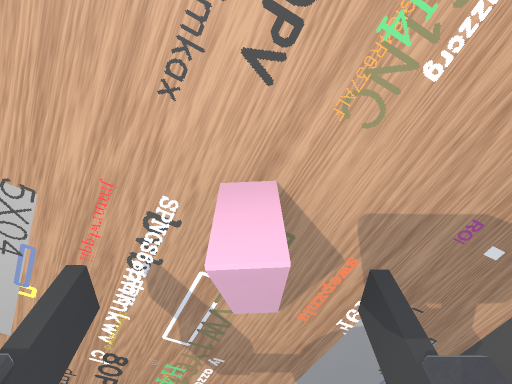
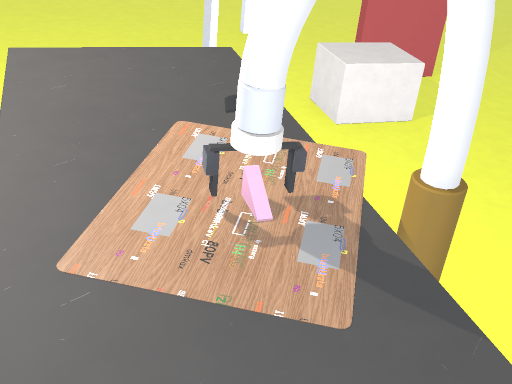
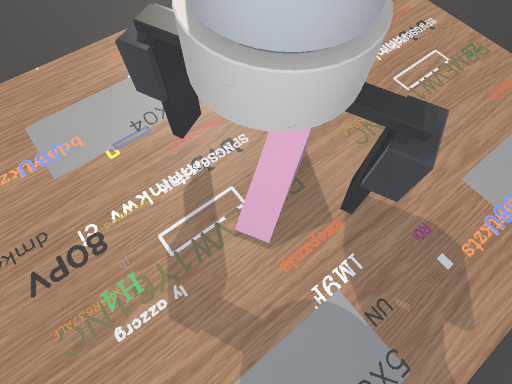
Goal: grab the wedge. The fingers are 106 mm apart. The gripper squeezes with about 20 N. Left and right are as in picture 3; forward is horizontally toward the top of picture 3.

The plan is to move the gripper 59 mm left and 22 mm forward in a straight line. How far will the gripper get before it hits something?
About 34 mm
